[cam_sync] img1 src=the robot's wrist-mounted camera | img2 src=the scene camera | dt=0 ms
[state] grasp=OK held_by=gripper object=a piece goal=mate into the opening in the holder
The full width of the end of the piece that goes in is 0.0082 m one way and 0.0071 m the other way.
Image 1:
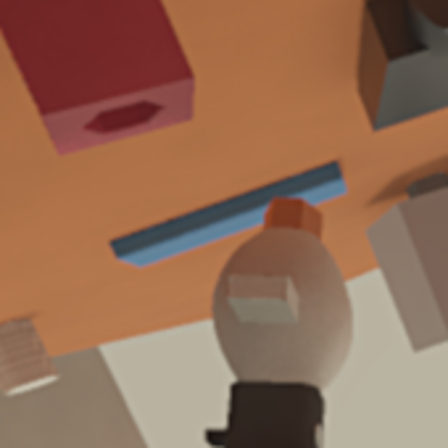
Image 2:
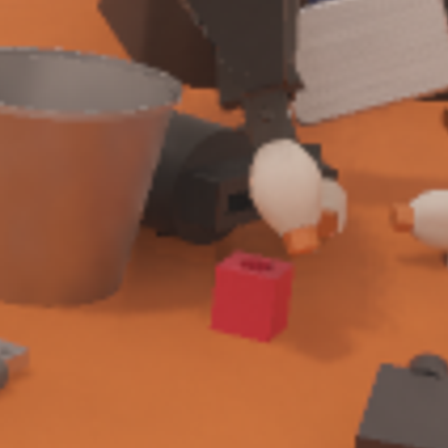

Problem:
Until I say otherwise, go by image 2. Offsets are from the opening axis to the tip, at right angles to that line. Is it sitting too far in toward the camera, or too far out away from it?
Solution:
Too far in toward the camera
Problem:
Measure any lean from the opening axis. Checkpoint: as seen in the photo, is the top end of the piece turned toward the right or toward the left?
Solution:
left
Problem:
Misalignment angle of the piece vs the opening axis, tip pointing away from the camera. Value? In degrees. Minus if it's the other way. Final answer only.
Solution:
-28.2
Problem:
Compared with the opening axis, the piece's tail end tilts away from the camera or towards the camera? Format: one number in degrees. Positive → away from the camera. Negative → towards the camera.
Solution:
28.2
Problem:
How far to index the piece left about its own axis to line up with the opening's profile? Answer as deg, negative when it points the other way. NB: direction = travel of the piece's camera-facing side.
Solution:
14.8
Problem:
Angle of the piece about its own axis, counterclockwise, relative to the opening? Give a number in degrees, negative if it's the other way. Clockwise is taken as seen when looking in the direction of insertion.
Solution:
14.8
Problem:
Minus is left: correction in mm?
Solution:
-11.8 mm
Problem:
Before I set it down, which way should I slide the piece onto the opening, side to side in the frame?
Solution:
Left
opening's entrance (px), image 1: (124, 118)
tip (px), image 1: (293, 211)
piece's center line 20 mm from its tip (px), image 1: (283, 341)
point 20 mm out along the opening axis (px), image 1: (200, 286)
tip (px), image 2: (304, 250)
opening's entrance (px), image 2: (255, 265)
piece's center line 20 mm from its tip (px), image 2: (283, 174)
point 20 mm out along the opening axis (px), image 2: (264, 192)
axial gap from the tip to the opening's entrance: 1.24 cm
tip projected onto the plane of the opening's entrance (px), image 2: (298, 297)
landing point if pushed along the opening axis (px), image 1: (256, 123)
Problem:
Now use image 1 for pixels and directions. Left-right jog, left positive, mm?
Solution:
14.8 mm
